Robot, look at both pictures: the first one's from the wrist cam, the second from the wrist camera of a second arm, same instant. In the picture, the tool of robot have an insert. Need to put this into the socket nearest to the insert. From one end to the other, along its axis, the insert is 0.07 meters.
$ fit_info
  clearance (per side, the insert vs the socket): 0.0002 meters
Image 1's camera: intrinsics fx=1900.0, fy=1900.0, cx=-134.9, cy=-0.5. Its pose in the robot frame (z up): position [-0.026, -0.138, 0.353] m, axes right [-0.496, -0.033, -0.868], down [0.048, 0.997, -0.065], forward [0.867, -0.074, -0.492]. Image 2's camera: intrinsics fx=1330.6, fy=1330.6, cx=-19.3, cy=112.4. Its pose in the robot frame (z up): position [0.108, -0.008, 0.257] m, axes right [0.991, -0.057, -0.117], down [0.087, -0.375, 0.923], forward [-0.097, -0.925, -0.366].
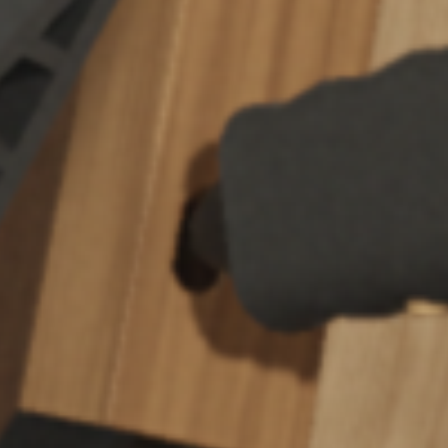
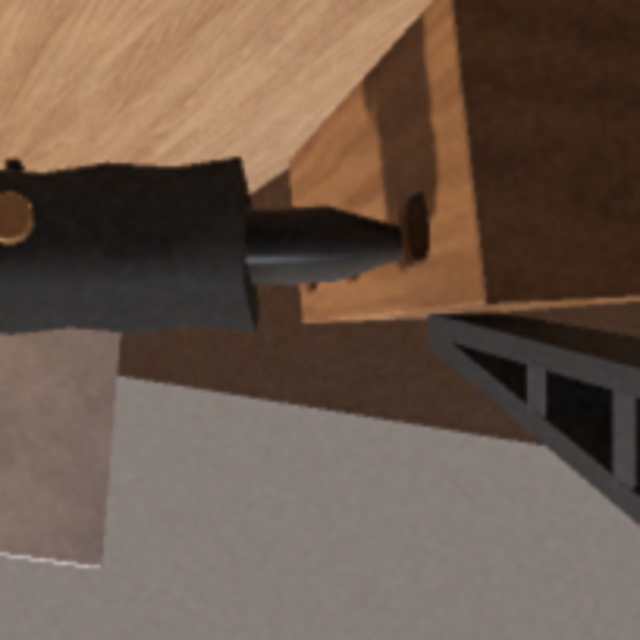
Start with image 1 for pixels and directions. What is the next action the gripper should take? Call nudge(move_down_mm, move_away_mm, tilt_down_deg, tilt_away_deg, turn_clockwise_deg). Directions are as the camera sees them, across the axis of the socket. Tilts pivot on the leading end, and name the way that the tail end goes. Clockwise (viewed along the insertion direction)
nudge(0.8, 1.3, 8, -4, 13)
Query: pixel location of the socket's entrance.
[203, 242]
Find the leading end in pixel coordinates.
[199, 235]
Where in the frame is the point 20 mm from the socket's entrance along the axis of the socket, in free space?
[311, 243]
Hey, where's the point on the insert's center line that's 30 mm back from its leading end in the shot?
[384, 190]
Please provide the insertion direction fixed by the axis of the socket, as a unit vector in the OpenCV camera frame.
[-0.37, 0.11, 0.92]
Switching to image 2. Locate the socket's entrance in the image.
[413, 226]
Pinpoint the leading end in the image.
[400, 243]
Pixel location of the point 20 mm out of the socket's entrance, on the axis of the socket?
[195, 238]
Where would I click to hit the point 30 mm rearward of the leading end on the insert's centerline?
[81, 251]
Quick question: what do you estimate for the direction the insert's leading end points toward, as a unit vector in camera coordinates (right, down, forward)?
[0.97, -0.05, -0.25]
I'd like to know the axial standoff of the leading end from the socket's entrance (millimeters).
1 mm
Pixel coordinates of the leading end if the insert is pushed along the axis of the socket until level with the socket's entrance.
[414, 242]
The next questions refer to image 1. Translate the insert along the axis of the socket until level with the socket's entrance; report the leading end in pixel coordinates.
[193, 235]
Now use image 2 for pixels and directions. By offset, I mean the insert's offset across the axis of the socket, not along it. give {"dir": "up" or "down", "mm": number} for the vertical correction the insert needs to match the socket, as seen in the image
{"dir": "up", "mm": 1}
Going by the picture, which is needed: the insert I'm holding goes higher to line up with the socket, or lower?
higher
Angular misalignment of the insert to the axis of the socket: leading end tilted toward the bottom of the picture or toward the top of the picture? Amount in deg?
down, 1°
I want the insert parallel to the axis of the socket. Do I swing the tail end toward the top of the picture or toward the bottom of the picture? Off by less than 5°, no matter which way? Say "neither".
neither
